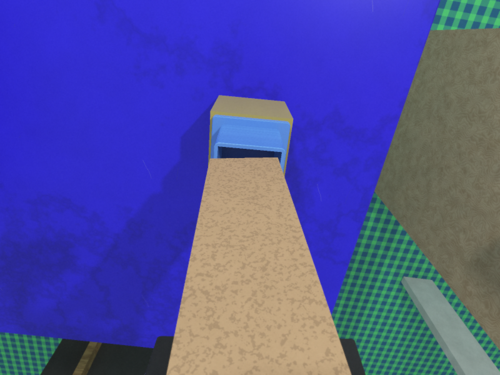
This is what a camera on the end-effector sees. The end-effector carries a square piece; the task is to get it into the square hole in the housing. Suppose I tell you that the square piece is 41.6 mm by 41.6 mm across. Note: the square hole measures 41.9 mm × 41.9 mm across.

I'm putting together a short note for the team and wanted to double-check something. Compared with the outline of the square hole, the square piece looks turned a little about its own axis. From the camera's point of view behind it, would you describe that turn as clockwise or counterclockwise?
Counterclockwise
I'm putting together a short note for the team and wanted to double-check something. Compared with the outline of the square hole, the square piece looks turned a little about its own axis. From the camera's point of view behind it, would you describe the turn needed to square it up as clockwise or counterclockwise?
Clockwise
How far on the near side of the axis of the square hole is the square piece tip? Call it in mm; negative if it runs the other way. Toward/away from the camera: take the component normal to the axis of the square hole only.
-0.9
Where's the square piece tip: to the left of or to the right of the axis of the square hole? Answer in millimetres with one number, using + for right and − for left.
-1.6
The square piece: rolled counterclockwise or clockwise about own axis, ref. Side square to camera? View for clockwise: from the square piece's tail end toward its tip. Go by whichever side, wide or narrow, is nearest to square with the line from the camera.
Clockwise
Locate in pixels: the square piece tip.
[244, 188]
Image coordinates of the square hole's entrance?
[247, 178]
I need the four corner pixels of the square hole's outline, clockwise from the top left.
[217, 146], [281, 152], [273, 208], [214, 203]
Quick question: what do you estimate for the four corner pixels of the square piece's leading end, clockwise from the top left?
[209, 158], [277, 157], [275, 215], [213, 217]
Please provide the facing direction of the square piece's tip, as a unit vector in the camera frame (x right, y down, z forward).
[-0.04, -0.43, 0.90]
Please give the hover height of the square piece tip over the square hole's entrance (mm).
14.0 mm
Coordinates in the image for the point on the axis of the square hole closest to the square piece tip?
[246, 187]
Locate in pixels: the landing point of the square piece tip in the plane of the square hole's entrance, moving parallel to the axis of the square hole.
[244, 179]
